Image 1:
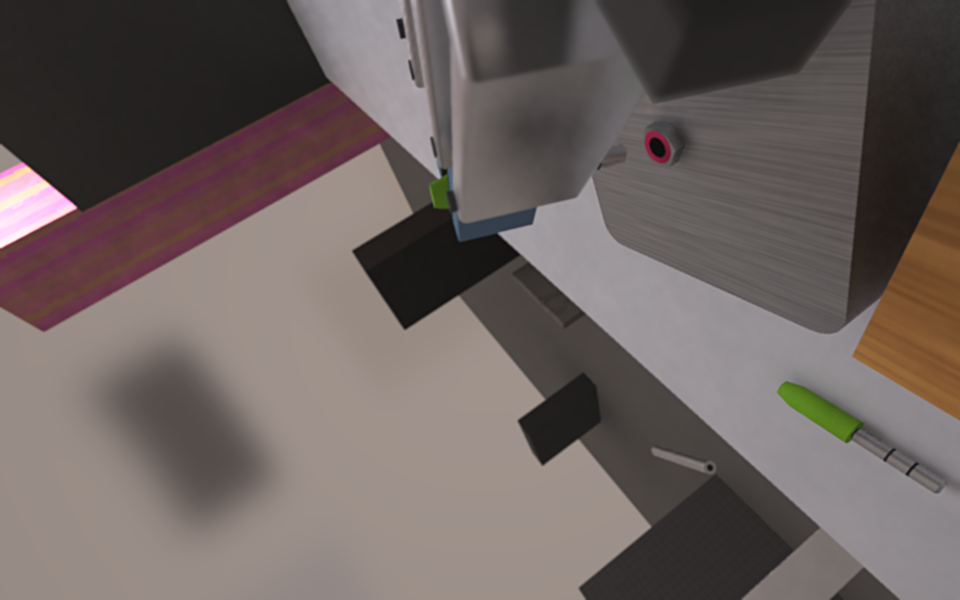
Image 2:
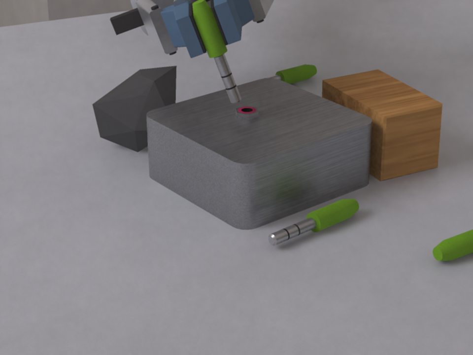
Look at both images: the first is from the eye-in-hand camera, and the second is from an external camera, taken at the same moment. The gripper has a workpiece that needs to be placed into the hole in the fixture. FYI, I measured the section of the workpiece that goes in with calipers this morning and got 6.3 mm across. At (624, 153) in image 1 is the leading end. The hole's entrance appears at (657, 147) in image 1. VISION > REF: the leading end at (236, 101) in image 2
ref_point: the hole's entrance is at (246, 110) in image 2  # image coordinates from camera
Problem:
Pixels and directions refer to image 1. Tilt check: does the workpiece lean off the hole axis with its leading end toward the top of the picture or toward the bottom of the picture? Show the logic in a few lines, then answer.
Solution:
Leading end at (624, 153)
50 mm back along its center line: (468, 188)
If it were straight, that would be at (492, 236)
The difference has a component of 55.3 px toward the top of the picture
At about 3.42 px/mm, that's 55.3 / 3.42 = 16.2 mm
Its rear end leans asin(16.2 / 50) = 19° that way, so its leading end points toward the bottom of the picture
Final answer: Down
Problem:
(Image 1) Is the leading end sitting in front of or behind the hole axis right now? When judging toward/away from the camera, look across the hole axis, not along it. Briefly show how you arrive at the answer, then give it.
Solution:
Image 1: leading end at (624, 153), hole at (657, 147)
Image 2: leading end at (236, 101), hole at (246, 110)
Let g be the gap along the axis, d the offset away from image 1's camera, and s the offset downward in image 1
s ≈ -3.9 mm
In image 1 it looks 8.8 mm out along the axis: 0.81 g + 0.59 d + 0.01 s = 8.8
In image 2 it looks 4.7 mm out along the axis: 0.93 g - 0.34 d - 0.14 s = 4.7
Solving: g = 6.6 mm, d = 5.9 mm
Final answer: Behind
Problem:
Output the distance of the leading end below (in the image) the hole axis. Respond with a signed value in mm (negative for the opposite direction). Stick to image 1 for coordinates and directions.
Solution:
-3.9
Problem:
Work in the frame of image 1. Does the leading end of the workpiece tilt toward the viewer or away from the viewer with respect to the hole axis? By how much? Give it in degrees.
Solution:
5 degrees toward
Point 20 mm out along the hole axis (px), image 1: (605, 180)
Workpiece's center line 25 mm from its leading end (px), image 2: (221, 61)
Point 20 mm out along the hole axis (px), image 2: (246, 77)
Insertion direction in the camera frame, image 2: [0.01, 0.90, 0.43]
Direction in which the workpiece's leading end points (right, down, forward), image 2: [0.34, 0.87, 0.36]
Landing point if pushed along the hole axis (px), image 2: (236, 112)
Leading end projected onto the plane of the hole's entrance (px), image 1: (640, 143)
